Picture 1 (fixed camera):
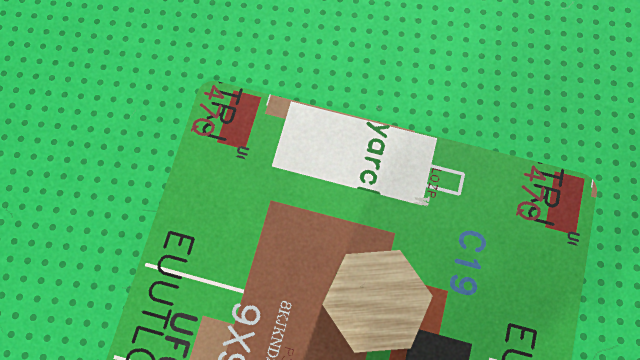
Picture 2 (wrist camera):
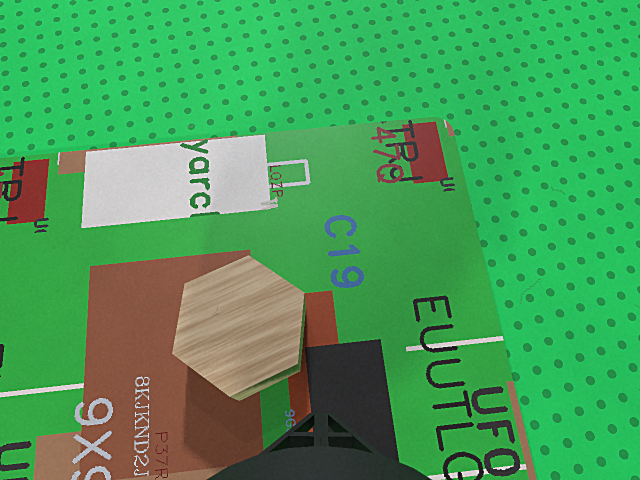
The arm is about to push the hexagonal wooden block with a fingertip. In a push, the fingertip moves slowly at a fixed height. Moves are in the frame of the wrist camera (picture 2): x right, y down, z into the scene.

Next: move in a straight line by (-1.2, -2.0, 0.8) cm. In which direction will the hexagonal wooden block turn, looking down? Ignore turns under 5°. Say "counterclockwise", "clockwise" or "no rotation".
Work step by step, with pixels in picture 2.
The push goes from (321, 418) to (287, 352).
In picture 2, it goes mostly up.
The center of mass is at (243, 328).
The push's line passes right of the center of mass.
Pushing up, right of the center of mass, turns it counterclockwise.
Answer: counterclockwise
